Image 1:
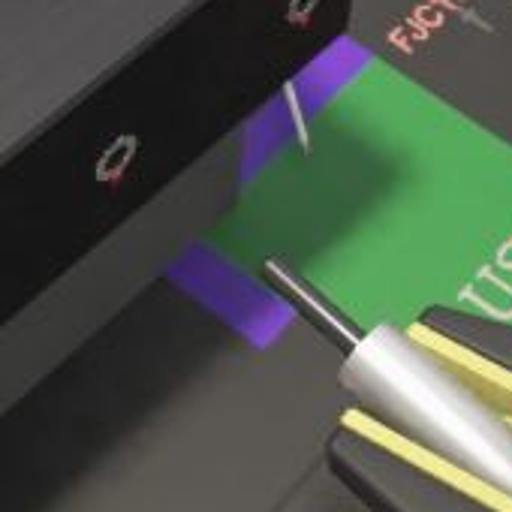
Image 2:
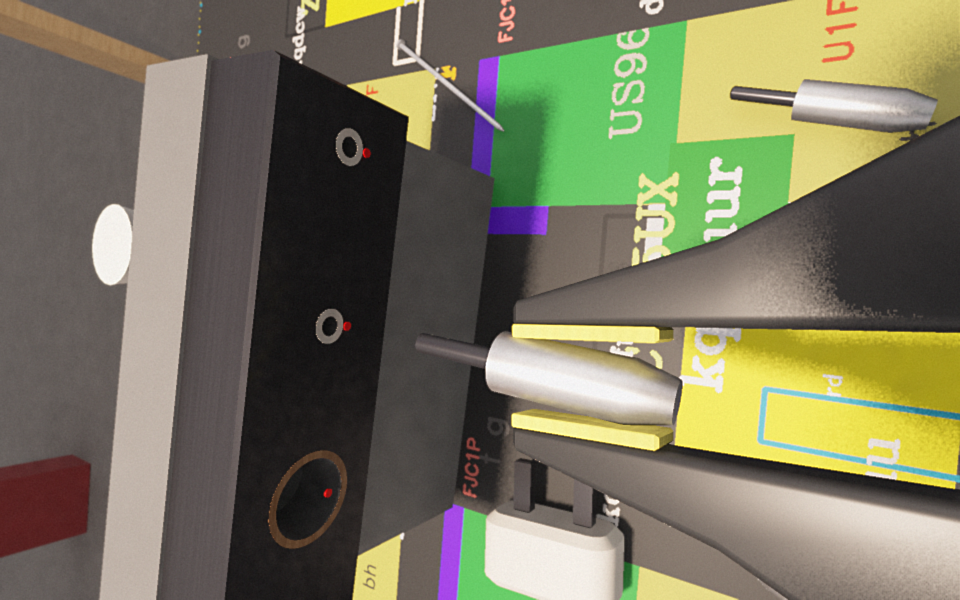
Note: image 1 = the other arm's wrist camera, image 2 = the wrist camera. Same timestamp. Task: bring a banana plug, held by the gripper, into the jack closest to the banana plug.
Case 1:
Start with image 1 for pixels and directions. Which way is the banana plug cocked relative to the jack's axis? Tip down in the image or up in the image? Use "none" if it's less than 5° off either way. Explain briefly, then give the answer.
Tip at (265, 263)
30 mm back along its center line: (433, 413)
If it were straight, that would be at (438, 404)
The difference has a component of 9.9 px down in the image
At about 7.82 px/mm, that's 9.9 / 7.82 = 1.3 mm
Its tail end leans asin(1.3 / 30) = 2° that way, so its tip points up in the image
=> none
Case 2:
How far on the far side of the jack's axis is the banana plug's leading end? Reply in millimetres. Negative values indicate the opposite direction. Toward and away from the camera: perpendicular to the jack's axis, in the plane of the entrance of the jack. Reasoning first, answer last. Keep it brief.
Image 1: tip at (265, 263), jack at (116, 158)
Image 2: tip at (419, 342), jack at (329, 326)
Let g be the gap along the axis, d the offset away from image 1's camera, and s the offset downward in image 1
s ≈ -1.8 mm
In image 1 it looks 24.3 mm out along the axis: 0.92 g + 0.4 d = 24.3
In image 2 it looks -0.8 mm across the axis (down is positive): -0.58 d + 0.81 s = -0.8
Solving: g = 26.9 mm, d = -1.1 mm
=> -1.1
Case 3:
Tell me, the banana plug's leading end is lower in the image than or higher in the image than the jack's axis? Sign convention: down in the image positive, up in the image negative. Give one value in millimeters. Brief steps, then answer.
Tip at (265, 263), jack at (116, 158)
Gap along the axis ≈ 27.1 mm
Pushed straight in, it lands at (121, 145)
Its miss has a component of 13.1 px up in the image
Scale that way ≈ 7.19 px/mm
Offset = 13.1 / 7.19 = 1.8 mm
=> -1.8
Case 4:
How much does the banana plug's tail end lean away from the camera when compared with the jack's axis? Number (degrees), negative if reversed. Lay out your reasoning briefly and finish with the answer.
Tip at (265, 263)
30 mm back along its center line: (433, 413)
If it were straight, that would be at (438, 404)
The difference has a component of 2.1 px away from the camera
At about 1.63 px/mm, that's 2.1 / 1.63 = 1.3 mm
Its tail end leans asin(1.3 / 30) = 2° that way, so its tip points toward the camera
=> 2
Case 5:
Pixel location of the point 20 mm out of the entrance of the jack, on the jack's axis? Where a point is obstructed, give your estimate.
(220, 243)
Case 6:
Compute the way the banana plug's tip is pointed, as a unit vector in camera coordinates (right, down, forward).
[-0.71, -0.61, 0.34]
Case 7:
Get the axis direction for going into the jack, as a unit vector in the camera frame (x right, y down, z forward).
[-0.73, -0.57, 0.38]
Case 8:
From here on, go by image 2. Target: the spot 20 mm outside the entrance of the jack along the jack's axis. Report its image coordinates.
(397, 341)
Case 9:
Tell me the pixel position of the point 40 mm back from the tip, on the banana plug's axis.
(622, 389)
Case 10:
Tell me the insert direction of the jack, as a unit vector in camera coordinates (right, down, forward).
[-0.84, -0.14, 0.53]
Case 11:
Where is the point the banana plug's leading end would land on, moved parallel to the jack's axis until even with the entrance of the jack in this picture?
(323, 321)
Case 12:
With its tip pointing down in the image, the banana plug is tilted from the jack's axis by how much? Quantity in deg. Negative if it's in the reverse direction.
-1
